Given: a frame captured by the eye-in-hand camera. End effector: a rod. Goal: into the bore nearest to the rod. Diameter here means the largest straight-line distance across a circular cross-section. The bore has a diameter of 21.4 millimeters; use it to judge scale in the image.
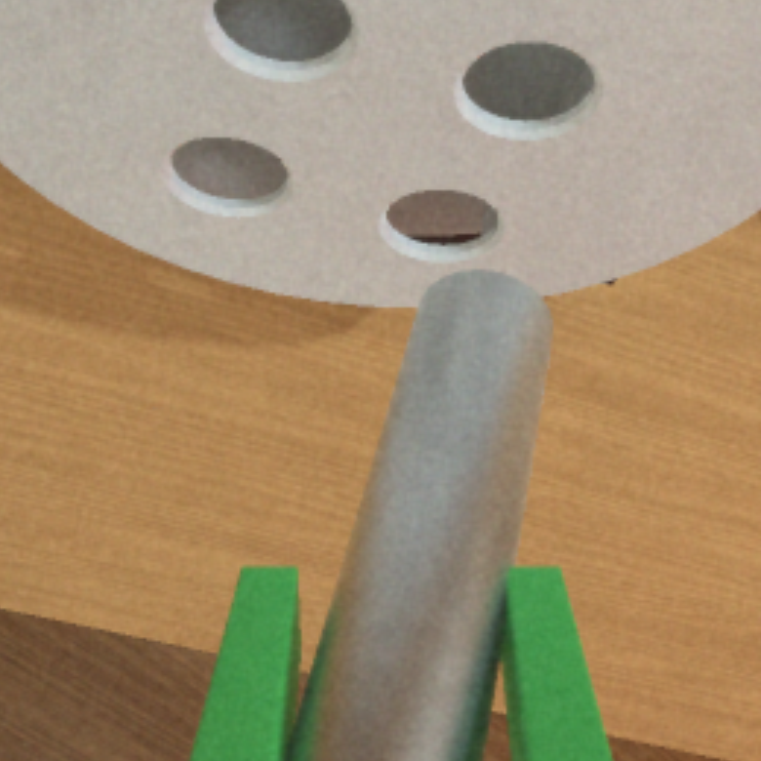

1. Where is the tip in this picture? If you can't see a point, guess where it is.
(486, 316)
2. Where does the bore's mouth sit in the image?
(528, 93)
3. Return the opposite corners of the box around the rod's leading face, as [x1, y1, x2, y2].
[432, 272, 541, 357]
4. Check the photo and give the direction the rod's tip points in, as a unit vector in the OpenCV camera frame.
[0.20, -0.64, 0.74]
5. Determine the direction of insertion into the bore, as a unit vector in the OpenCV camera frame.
[0.04, -0.87, 0.50]
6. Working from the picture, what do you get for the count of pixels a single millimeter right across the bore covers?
6.3
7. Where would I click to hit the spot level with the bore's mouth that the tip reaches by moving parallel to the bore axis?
(488, 136)
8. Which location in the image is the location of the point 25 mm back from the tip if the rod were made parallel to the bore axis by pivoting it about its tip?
(484, 465)
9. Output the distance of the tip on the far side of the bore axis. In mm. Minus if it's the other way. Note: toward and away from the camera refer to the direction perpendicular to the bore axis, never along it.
10.8
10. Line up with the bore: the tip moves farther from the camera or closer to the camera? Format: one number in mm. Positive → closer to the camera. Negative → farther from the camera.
10.8
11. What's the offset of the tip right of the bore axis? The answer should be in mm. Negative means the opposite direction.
-6.4
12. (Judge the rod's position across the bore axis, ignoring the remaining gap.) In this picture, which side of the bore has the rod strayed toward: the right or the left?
It has strayed toward the left.
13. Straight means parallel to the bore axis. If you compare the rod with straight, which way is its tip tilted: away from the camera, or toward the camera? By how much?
Away from the camera, 20 degrees
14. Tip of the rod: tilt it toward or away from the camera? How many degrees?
Toward, 20°
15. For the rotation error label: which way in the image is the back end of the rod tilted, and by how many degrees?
Left, 8°
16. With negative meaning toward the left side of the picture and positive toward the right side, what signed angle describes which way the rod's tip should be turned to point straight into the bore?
-8°
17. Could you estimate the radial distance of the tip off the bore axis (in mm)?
12.5
